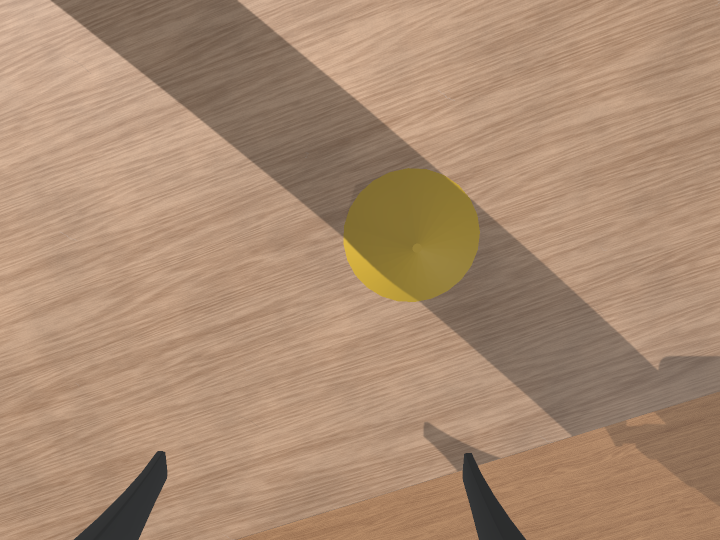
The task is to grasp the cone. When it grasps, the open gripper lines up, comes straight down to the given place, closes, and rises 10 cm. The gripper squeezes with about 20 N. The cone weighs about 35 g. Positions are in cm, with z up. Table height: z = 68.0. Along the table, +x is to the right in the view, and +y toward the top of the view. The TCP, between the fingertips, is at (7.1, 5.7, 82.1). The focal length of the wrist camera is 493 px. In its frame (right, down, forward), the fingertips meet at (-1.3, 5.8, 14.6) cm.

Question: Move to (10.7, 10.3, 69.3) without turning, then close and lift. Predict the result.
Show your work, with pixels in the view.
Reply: Open fingertips: (316, 228) and (485, 230)
Their height above the table: 1.3 cm
Way in: clear.
The fingers overlap it by 1.1 cm from their tips.
They meet a corner or a slope.
That's too steep for friction to hold.
Answer: It slips out of the fingers as they lift.

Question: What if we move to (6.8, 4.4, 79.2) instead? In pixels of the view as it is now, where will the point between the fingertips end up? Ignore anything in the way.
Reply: (315, 443)

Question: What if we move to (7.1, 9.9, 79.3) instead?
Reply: (318, 301)
